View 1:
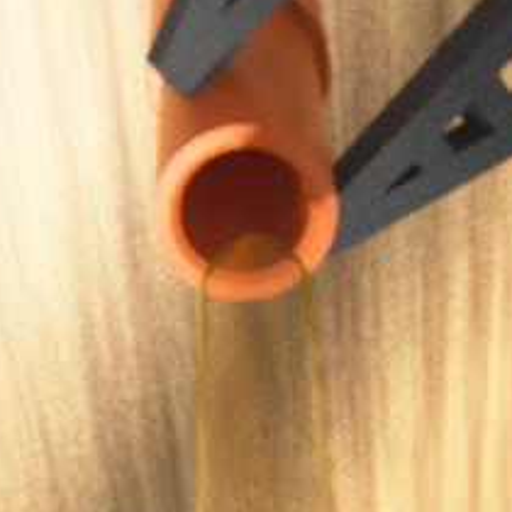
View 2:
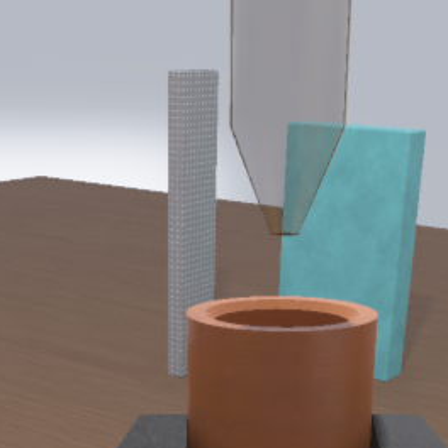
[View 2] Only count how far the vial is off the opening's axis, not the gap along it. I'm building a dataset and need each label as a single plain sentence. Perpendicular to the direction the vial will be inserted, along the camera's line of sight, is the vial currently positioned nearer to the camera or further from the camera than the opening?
It is positioned nearer to the camera.

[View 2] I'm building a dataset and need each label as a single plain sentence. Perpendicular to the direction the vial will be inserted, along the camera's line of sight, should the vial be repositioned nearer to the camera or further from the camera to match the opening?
It should be repositioned further from the camera.

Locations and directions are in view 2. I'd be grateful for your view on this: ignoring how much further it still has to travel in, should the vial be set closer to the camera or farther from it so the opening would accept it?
farther
